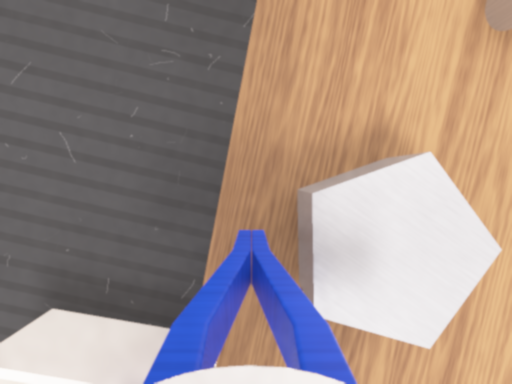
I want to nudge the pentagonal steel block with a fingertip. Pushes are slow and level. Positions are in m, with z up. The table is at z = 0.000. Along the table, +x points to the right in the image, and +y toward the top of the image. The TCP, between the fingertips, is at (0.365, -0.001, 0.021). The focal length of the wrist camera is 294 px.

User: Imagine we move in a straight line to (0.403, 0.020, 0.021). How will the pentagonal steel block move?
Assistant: It slides, and turns clockwise by about 10° (seen from above).

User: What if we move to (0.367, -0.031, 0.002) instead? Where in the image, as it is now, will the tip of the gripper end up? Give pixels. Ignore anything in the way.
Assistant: (255, 291)
